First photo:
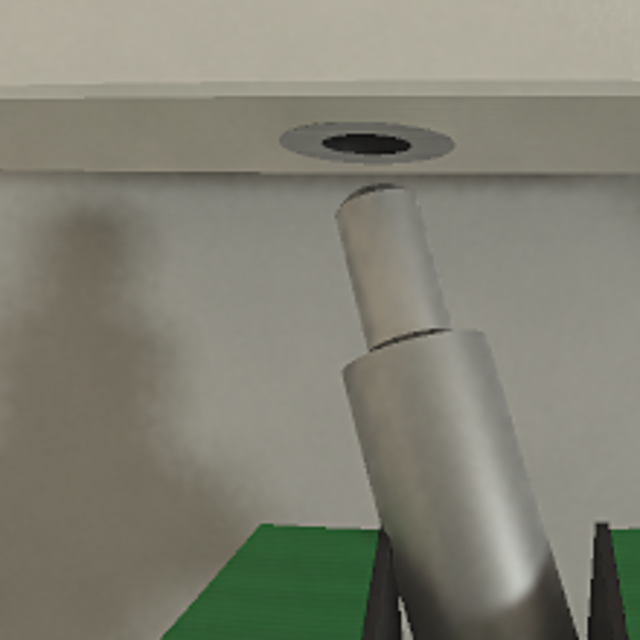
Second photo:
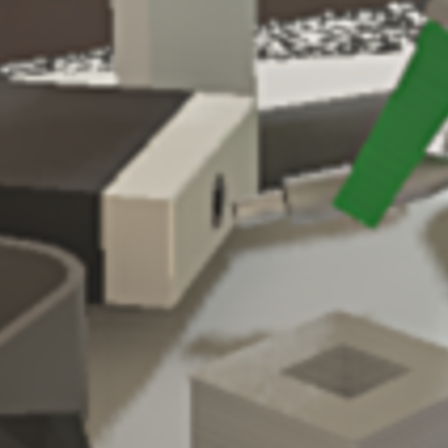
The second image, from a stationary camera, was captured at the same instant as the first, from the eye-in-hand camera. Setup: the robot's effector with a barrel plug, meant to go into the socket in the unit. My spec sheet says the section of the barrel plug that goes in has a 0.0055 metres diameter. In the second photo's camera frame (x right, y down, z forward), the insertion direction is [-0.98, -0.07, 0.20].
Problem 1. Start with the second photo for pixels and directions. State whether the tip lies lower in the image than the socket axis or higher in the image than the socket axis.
Lower
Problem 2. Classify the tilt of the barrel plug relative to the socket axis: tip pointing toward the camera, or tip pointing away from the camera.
Toward
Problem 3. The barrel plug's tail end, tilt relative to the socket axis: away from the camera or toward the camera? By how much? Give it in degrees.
Away, 11 degrees
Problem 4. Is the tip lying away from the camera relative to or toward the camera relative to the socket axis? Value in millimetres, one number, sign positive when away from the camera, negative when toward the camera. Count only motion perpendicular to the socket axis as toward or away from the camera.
1
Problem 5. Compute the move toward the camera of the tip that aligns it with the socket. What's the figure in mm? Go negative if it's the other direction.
1
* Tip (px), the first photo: (373, 196)
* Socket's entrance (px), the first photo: (366, 144)
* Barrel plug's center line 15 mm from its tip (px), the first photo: (431, 418)
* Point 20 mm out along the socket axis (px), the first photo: (361, 463)
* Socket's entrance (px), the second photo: (218, 202)
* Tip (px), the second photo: (233, 214)
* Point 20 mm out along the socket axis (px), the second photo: (318, 209)
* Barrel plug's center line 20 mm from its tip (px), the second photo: (334, 193)
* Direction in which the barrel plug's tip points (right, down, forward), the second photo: [-0.98, 0.20, 0.00]
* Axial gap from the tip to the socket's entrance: 3 mm
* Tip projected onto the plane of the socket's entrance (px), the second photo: (218, 213)
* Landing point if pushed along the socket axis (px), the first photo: (374, 152)
